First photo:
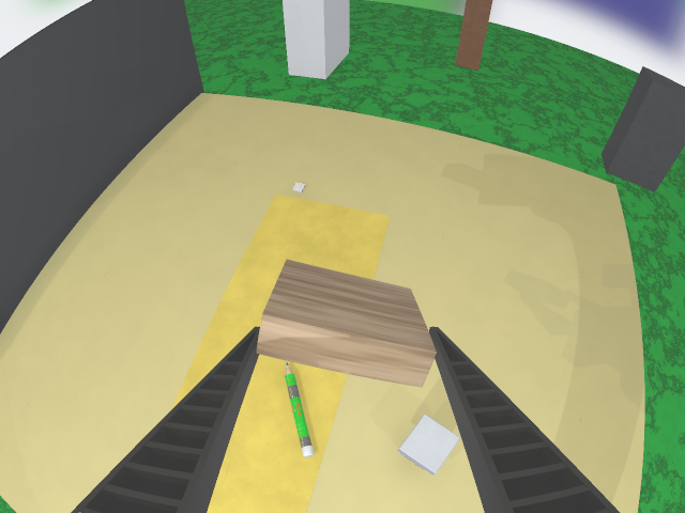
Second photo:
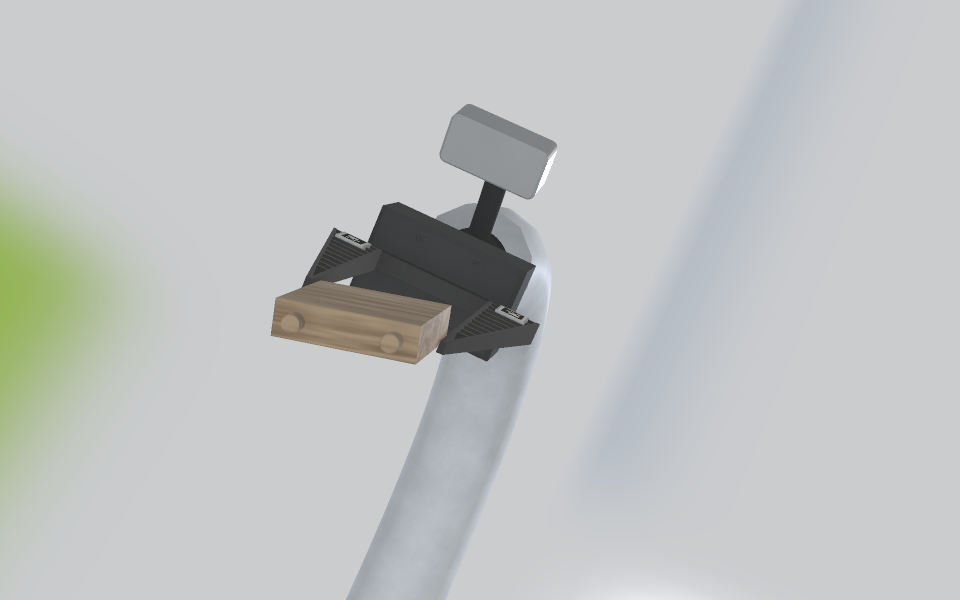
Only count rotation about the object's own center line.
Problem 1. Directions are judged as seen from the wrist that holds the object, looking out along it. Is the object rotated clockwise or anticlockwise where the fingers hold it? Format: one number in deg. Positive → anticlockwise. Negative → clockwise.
-15

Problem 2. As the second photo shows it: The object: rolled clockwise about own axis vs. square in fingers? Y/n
no

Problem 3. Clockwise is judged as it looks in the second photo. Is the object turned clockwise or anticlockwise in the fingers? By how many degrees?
anticlockwise, 15°
